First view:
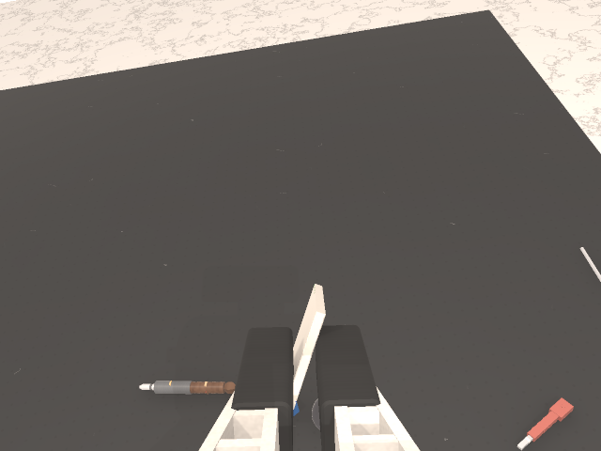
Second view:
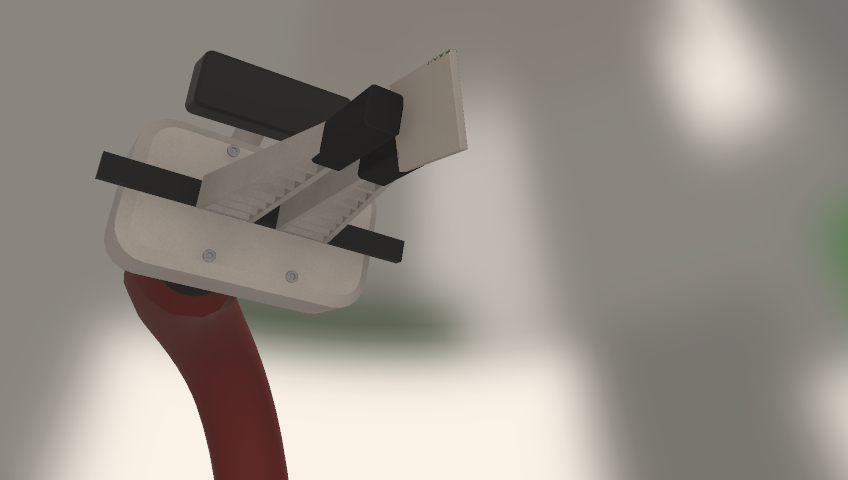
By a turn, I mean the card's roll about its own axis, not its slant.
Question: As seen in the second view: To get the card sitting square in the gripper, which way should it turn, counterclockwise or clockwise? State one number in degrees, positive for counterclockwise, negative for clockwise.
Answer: -20
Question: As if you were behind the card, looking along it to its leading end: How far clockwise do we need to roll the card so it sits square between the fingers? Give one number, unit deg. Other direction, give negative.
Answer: -20
